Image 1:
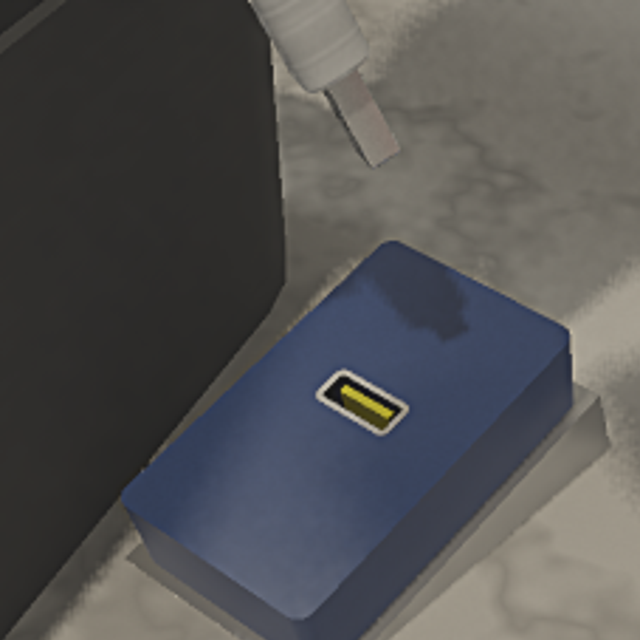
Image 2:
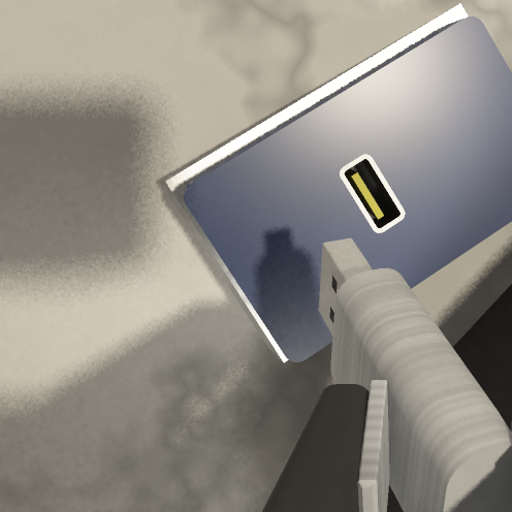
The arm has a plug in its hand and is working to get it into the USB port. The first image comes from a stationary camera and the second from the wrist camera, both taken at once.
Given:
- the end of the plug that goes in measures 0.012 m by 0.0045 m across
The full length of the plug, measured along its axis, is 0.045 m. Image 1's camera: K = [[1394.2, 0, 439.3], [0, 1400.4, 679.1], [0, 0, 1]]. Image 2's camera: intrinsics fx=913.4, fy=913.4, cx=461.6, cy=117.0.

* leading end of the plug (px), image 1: [378, 150]
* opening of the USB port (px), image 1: [362, 402]
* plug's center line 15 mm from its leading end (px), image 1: [319, 44]
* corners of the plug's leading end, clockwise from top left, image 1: [355, 150], [383, 132], [402, 151], [372, 170]
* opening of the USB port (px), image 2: [372, 193]
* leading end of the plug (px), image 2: [334, 274]
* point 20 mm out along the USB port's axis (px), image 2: [391, 205]
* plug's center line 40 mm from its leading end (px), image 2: [459, 477]
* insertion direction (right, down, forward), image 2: [-0.25, -0.01, 0.97]
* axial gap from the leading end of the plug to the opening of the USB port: 0.0362 m
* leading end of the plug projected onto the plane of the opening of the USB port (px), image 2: [312, 238]
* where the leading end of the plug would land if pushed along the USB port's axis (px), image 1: [414, 342]

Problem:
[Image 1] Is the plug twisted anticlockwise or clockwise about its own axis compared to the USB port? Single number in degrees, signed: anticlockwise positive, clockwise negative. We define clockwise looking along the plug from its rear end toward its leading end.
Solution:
-28.8

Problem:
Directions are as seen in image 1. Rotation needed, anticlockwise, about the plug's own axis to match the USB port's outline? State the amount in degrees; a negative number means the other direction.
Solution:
28.8

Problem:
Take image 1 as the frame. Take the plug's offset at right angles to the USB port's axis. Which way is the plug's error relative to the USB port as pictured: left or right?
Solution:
Right

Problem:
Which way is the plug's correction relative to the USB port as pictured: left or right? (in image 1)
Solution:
Left

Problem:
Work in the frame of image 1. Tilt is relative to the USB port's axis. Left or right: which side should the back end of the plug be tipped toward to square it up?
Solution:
Right

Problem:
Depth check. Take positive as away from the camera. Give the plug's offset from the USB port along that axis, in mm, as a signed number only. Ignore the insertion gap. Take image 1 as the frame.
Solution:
+9.6

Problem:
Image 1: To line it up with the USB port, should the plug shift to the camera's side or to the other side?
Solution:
the camera's side

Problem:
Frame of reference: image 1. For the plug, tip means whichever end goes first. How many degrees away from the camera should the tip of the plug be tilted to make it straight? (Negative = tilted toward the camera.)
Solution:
23.1°

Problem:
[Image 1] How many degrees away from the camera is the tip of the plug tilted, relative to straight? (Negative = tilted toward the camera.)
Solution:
-23.1°
